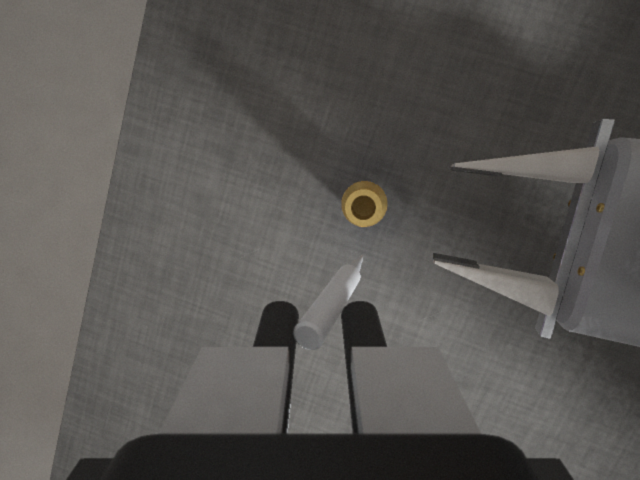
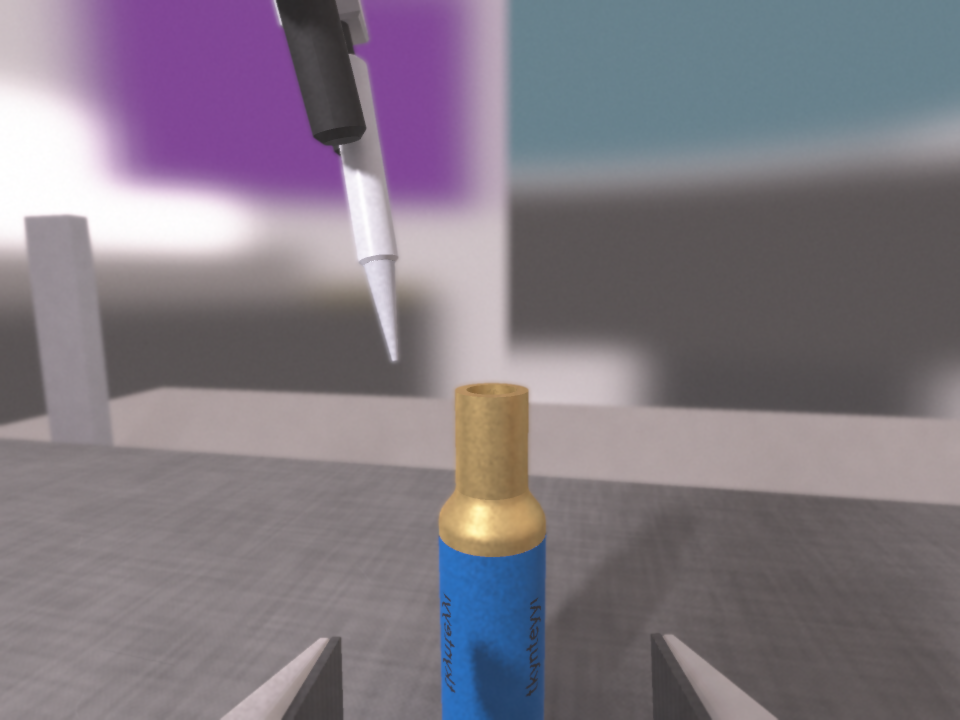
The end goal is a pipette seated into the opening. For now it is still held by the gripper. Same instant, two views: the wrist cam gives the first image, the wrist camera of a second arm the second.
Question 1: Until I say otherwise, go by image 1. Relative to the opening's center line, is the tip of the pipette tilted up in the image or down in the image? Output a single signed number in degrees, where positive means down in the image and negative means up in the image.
-8.2

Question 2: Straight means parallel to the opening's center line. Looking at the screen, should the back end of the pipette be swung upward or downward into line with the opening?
upward

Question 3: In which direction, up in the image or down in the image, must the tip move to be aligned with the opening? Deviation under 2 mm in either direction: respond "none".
Up

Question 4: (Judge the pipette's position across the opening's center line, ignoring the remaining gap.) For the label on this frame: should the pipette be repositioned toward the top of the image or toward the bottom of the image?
Top
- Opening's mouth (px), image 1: x=363, y=207
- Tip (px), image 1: x=361, y=256
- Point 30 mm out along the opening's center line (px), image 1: x=362, y=212
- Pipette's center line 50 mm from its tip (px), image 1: x=333, y=299
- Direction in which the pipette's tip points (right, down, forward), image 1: [0.33, -0.29, 0.90]
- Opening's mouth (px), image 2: x=491, y=389
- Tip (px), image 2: x=395, y=360
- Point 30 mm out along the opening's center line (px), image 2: x=491, y=271
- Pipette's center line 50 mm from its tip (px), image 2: x=363, y=167
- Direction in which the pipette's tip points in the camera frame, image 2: [0.17, 0.98, -0.04]
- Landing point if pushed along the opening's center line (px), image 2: x=396, y=391
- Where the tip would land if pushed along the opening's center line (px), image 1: x=362, y=253
